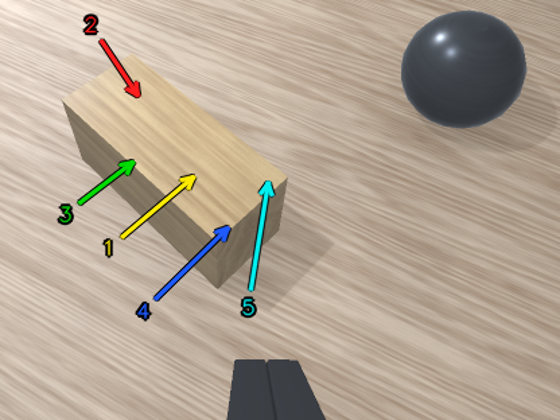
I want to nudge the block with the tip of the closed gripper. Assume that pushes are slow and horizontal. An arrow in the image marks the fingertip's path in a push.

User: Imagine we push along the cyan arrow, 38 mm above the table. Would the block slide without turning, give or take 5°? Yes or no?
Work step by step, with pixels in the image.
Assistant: The push goes from (250, 289) to (268, 183).
In the image, it goes mostly up.
The center of mass is at (173, 167). Projected to the push's height, it's at (172, 157).
The push's line passes right of the center of mass.
Pushing up, right of the center of mass, turns it counterclockwise.
Answer: No
